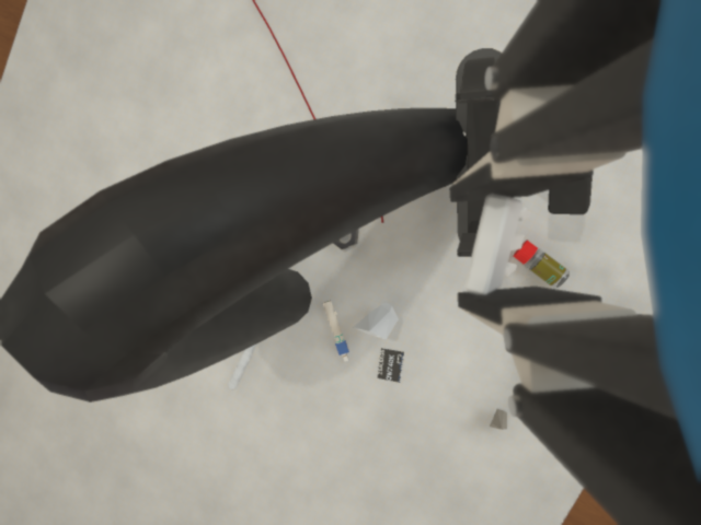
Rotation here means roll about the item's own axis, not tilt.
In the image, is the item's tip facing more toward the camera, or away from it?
Away

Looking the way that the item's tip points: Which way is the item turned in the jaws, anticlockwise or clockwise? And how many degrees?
18 deg clockwise

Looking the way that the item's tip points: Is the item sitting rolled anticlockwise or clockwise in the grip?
Clockwise
